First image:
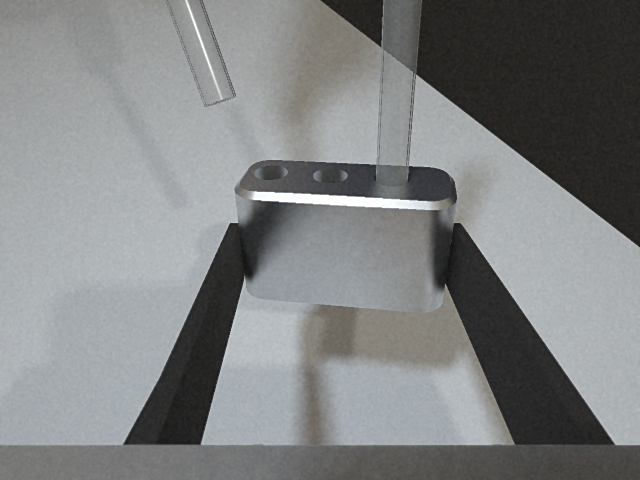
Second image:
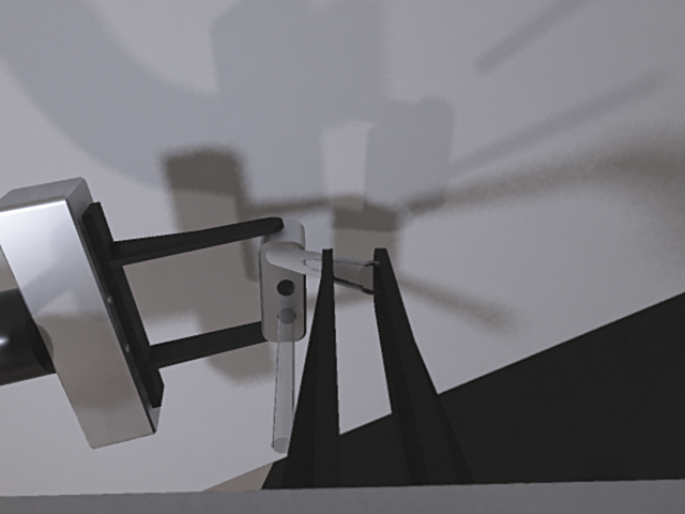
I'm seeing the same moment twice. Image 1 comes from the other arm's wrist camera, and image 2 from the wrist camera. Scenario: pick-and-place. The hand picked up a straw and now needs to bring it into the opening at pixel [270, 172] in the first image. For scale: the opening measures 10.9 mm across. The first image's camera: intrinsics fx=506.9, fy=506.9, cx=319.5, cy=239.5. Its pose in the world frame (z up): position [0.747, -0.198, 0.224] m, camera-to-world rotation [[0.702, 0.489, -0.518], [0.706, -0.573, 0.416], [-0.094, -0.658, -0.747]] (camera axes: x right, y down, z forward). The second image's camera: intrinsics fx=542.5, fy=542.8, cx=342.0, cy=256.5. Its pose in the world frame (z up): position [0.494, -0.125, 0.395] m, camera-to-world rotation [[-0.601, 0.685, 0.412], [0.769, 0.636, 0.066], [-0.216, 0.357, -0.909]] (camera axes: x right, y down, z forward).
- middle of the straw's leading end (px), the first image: (220, 101)
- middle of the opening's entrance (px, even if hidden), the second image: (285, 258)
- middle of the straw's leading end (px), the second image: (275, 255)
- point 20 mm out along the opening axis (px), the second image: (284, 272)
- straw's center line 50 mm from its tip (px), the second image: (297, 260)
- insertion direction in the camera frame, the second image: [-0.08, -0.40, 0.91]
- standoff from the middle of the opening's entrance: 23.7 mm
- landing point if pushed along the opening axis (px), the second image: (276, 238)
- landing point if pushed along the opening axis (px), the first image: (229, 176)
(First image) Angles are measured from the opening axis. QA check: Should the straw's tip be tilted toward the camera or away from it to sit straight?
The tip should be tilted 20° away from the camera.
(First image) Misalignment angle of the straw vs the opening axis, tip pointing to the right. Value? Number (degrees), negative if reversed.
+14
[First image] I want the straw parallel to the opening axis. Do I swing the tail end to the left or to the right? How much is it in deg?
right, 14 degrees
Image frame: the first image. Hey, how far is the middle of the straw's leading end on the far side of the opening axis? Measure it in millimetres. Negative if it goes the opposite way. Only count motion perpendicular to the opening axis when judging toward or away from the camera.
-0.5
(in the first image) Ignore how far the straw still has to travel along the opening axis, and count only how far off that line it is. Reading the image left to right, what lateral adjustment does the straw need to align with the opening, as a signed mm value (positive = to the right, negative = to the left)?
+12.9 mm
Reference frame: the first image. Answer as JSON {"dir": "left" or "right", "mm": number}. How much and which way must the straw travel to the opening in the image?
{"dir": "right", "mm": 12.9}
